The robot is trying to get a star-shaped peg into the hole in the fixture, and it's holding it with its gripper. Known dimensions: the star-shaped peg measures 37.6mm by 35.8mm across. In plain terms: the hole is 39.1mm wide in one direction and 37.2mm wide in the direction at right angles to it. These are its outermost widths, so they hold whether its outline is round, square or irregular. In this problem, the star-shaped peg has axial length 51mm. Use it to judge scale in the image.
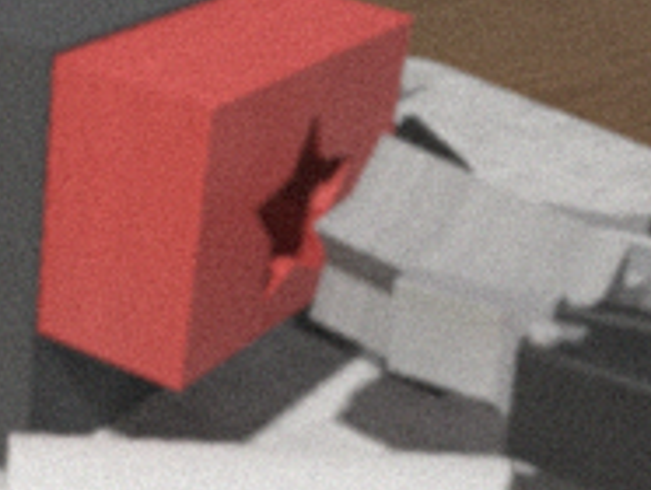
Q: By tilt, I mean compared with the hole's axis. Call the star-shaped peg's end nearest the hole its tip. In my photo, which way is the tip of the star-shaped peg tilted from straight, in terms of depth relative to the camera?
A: Away from the camera
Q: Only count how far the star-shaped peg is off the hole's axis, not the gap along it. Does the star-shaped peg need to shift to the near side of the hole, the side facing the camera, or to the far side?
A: near
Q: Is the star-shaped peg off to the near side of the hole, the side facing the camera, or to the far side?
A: far
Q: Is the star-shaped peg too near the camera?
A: No
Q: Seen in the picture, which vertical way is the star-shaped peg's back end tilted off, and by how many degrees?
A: Down, 5.9°
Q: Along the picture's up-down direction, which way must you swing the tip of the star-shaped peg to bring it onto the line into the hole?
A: Downward
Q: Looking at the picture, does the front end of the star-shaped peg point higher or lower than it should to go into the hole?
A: higher
